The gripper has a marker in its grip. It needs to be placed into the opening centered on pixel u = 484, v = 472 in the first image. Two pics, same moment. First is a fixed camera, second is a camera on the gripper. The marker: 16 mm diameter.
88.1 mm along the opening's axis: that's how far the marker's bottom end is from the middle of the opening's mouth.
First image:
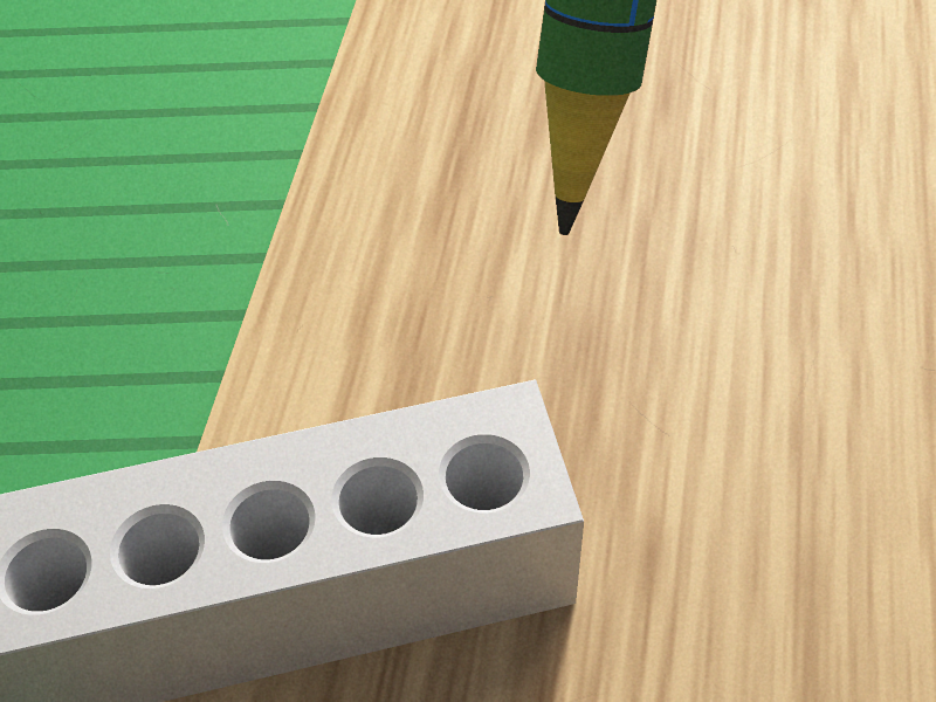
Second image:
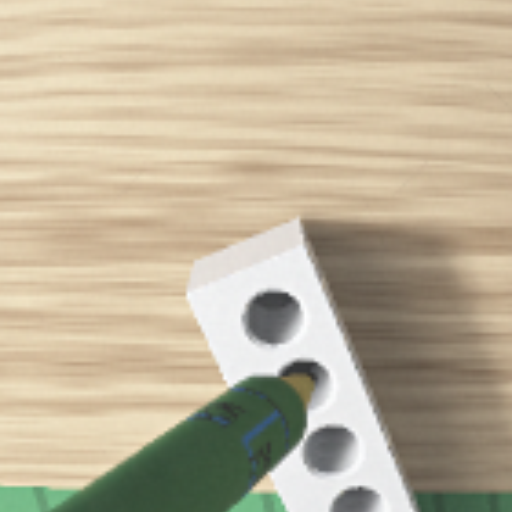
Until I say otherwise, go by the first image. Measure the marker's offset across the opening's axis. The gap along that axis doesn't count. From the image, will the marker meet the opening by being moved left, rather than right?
Yes
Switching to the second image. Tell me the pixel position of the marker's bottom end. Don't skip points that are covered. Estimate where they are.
[313, 377]
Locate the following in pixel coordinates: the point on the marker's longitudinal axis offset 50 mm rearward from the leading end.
[211, 460]
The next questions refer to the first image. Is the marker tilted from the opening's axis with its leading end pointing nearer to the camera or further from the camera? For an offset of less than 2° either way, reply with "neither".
nearer
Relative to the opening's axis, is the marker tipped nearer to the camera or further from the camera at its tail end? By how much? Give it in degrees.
further, 22°
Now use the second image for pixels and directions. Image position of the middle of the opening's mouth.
[275, 319]
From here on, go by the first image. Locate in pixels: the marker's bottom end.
[564, 233]
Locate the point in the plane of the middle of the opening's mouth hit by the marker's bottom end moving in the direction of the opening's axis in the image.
[549, 507]
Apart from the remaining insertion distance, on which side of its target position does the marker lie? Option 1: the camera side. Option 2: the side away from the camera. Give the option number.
1
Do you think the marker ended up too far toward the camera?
Yes
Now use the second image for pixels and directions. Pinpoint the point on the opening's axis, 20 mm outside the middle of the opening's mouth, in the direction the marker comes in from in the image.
[276, 340]
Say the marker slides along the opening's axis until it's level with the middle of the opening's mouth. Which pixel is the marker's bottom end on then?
[297, 270]
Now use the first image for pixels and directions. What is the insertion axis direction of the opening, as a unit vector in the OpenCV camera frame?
[0.02, 0.60, 0.80]
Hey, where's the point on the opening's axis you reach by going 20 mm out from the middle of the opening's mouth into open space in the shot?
[482, 422]
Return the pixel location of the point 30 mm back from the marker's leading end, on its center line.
[592, 51]
